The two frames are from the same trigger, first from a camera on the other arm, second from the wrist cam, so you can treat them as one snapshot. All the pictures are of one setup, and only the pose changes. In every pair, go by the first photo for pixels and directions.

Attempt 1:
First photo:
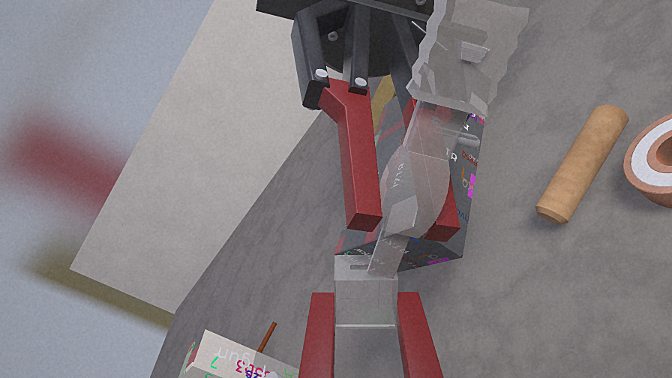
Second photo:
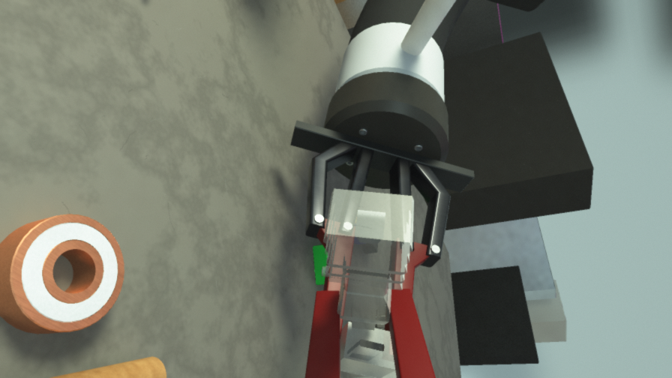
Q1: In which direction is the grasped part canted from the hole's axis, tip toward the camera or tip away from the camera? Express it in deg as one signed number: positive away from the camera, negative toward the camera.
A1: -3
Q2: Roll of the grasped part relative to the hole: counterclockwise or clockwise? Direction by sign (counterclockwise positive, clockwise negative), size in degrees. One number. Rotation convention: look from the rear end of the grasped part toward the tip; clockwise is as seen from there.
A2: 1
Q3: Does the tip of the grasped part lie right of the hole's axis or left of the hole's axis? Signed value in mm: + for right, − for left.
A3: 5.4
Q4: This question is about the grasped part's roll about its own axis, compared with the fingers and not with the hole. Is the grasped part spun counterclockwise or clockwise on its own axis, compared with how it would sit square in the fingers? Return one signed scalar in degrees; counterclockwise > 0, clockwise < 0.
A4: -9
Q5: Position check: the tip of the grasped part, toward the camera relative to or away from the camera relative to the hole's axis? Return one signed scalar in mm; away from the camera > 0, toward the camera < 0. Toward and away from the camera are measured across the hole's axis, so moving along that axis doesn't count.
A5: -5.7
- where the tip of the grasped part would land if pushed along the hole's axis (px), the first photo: (380, 277)

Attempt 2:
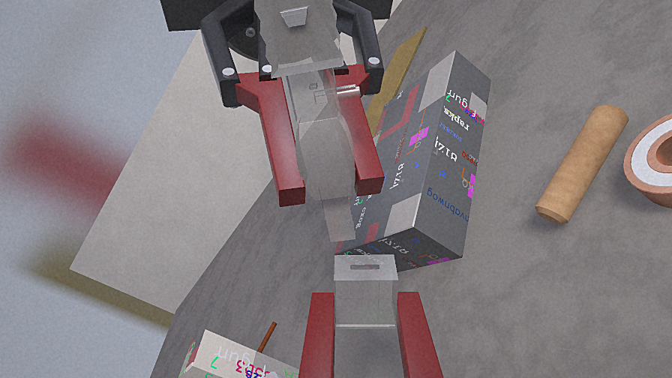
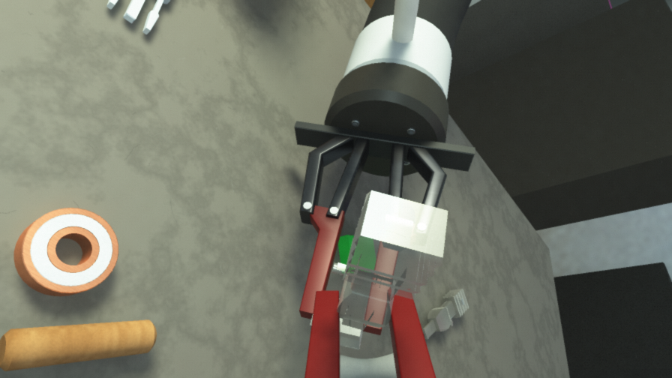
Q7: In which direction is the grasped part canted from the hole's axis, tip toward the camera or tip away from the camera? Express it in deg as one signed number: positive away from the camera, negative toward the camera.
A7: 0
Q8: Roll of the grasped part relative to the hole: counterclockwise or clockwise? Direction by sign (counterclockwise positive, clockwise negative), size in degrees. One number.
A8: 0
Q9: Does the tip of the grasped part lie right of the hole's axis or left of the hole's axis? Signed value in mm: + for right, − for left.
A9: -7.8
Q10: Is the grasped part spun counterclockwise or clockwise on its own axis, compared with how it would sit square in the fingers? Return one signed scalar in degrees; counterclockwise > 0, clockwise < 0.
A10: -15
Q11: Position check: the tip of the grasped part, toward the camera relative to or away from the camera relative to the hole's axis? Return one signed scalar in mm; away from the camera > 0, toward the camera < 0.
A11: 5.5
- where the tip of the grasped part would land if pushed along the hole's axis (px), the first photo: (343, 257)

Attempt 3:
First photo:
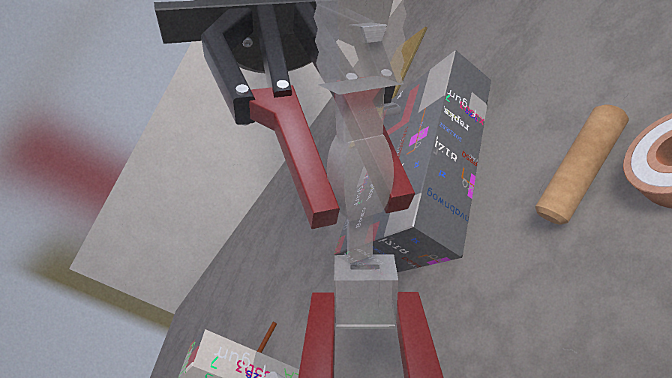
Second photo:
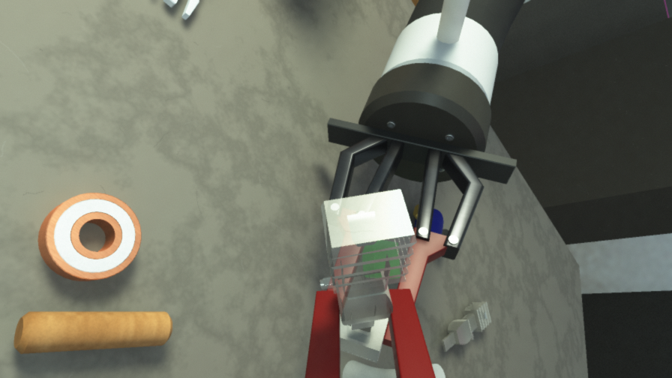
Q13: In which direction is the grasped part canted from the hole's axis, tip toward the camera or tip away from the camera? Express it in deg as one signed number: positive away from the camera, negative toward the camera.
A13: 0
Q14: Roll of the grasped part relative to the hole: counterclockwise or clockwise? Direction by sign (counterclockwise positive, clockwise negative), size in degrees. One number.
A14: 28
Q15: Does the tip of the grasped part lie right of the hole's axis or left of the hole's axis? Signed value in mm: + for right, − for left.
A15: -1.8
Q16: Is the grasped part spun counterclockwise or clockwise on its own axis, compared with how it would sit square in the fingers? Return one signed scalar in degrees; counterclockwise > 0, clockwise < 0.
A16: 8
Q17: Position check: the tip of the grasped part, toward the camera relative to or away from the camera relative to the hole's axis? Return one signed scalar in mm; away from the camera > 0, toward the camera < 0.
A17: 0.7
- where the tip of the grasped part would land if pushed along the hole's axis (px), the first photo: (360, 265)

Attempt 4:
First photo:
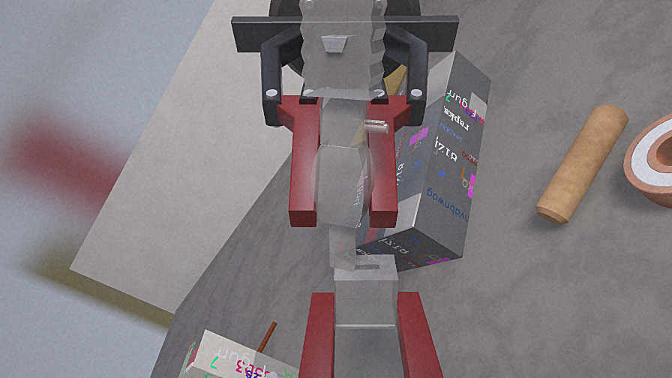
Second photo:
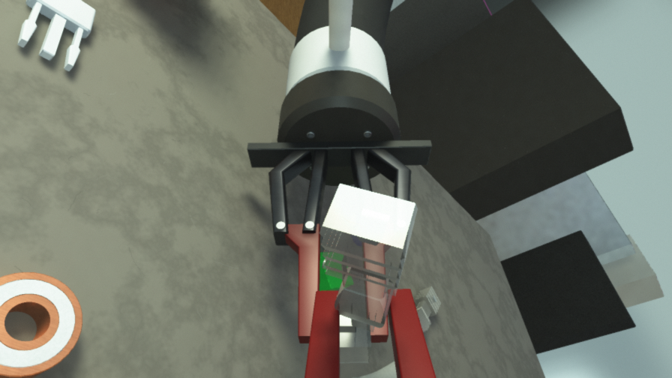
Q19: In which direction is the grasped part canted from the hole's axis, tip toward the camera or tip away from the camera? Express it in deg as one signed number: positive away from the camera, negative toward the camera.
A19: -4
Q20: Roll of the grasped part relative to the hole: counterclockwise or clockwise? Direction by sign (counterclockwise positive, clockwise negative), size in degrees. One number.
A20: -20
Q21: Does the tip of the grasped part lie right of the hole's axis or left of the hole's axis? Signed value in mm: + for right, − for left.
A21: -8.0
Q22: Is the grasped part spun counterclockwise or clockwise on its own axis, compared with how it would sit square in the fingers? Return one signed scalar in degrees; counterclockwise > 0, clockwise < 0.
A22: -20
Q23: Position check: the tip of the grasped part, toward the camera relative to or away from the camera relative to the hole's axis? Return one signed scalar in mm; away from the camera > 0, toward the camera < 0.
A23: -0.9
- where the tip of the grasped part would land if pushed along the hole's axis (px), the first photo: (342, 268)

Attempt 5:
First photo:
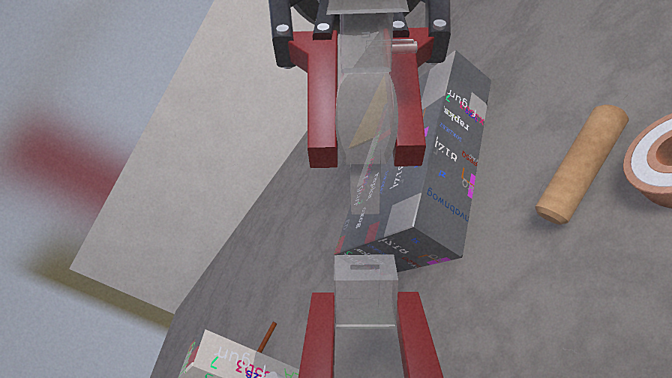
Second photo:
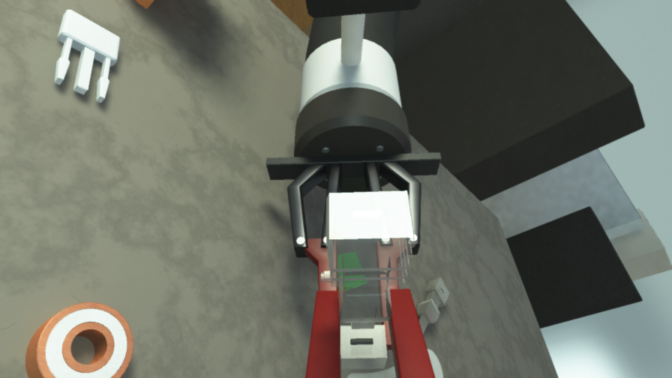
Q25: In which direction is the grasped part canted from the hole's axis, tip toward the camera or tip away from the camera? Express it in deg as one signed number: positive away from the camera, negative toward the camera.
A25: 0
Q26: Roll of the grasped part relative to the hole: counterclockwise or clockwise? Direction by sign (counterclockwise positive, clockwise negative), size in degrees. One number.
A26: 0
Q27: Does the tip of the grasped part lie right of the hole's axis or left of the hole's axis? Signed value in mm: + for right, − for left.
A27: 0.0
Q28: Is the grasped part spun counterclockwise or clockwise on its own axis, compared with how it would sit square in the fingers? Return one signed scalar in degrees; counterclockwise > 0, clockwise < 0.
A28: 0
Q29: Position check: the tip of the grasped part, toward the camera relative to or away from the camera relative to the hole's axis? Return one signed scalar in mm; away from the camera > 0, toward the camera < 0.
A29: 0.0
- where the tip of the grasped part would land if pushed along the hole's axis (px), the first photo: (365, 267)
